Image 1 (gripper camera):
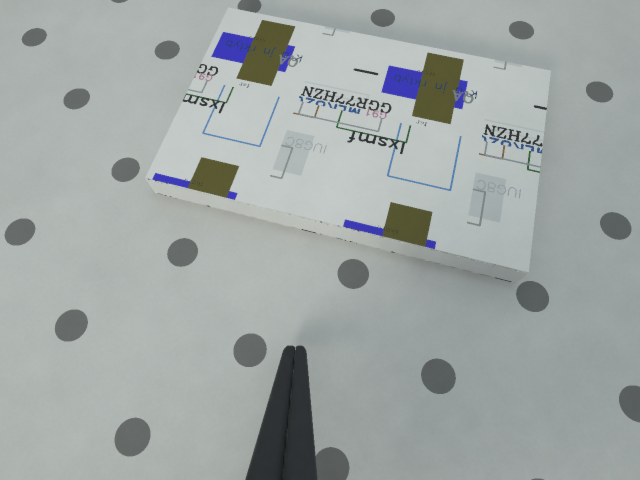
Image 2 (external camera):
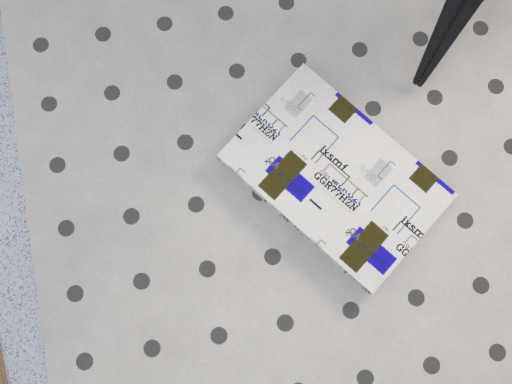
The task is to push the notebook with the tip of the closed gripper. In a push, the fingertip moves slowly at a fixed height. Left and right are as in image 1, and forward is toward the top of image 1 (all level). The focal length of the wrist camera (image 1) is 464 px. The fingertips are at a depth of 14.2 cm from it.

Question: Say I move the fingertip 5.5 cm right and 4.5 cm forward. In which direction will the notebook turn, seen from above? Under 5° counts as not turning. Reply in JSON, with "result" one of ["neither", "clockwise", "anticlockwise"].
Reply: {"result": "anticlockwise"}

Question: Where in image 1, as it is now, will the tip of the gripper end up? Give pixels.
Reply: (457, 217)

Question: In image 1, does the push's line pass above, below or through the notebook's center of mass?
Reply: Below it

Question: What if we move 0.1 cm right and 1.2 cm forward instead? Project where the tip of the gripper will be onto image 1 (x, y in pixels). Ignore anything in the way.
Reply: (300, 310)
